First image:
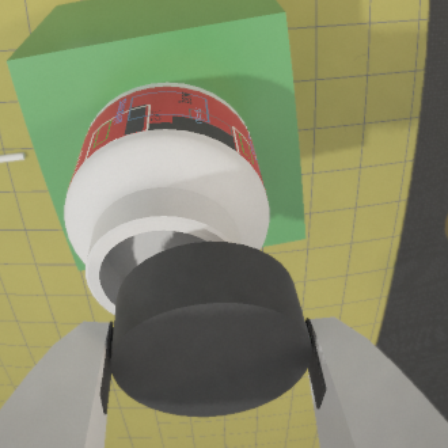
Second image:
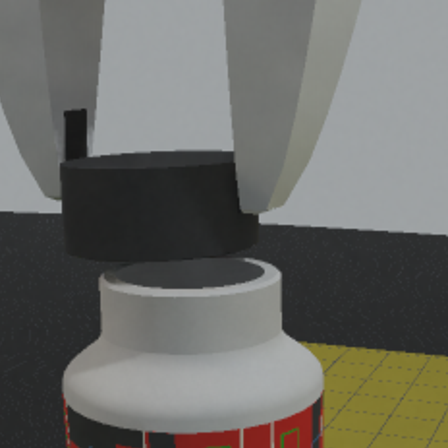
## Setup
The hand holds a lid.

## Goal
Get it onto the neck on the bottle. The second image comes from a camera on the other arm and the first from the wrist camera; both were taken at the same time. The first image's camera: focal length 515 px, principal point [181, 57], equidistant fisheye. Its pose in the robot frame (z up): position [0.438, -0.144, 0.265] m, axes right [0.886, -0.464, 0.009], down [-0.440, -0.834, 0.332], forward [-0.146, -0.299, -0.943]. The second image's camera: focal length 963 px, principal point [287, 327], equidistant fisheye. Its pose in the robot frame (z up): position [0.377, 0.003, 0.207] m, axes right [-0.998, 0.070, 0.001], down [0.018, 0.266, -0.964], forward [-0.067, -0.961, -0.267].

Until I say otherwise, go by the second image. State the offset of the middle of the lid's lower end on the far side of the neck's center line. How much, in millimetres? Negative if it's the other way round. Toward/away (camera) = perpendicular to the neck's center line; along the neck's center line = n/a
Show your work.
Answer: The second image: leading end at [161, 243], neck at [190, 271]
The first image: leading end at [206, 307], neck at [165, 280]
Let g be the gap along the axis, d the offset away from the second image's camera, and s the offset to the right in the second image
s ≈ -7.2 mm
In the second image it looks 7.6 mm out along the axis: 0.98 g + 0.21 d = 7.6
In the first image it looks 12.0 mm across the axis (right is positive): 0.54 d - 0.84 s = 12.0
Solving: g = 5.4 mm, d = 11.0 mm
Final answer: +11.0

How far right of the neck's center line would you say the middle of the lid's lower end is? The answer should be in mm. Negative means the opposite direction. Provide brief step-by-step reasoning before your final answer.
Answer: Leading end at [161, 243], neck at [190, 271]
Gap along the axis ≈ 5.5 mm
Pushed straight on, it lands at [162, 264]
Its miss has a component of 27.7 px left
Scale that way ≈ 3.84 px/mm
Offset = 27.7 / 3.84 = 7.2 mm
Final answer: -7.2
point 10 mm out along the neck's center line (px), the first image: [164, 305]
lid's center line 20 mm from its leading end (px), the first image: [211, 361]
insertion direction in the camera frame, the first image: [-0.01, -0.33, 0.94]
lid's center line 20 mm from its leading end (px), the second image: [158, 167]
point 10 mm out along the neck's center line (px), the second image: [189, 233]
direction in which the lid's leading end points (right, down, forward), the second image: [0.02, 0.97, 0.26]
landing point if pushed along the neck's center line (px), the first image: [205, 294]
